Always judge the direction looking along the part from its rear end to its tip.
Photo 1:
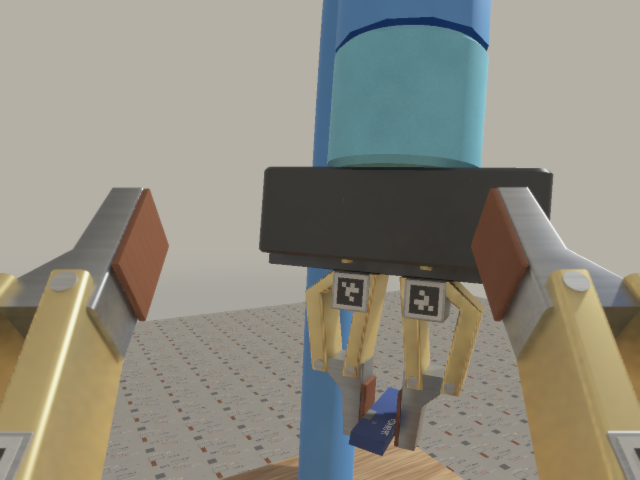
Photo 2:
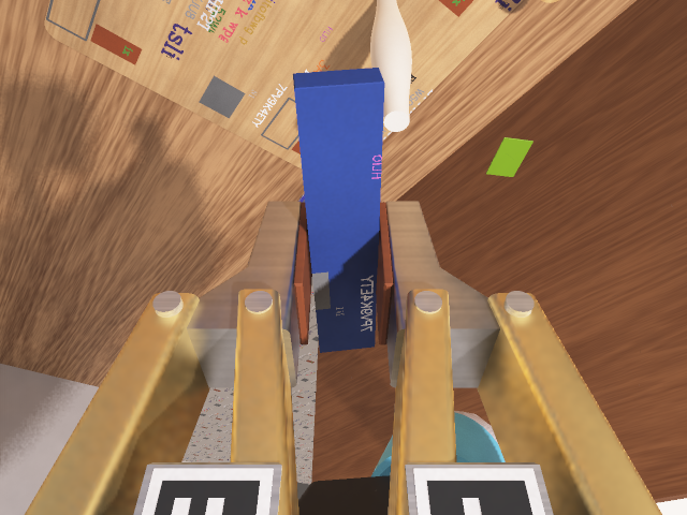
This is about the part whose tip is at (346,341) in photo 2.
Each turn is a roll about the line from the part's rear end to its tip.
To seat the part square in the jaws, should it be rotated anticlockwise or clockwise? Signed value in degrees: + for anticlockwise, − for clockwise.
-6
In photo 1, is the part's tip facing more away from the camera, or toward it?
toward
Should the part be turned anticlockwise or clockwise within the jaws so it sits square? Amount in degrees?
clockwise, 6°
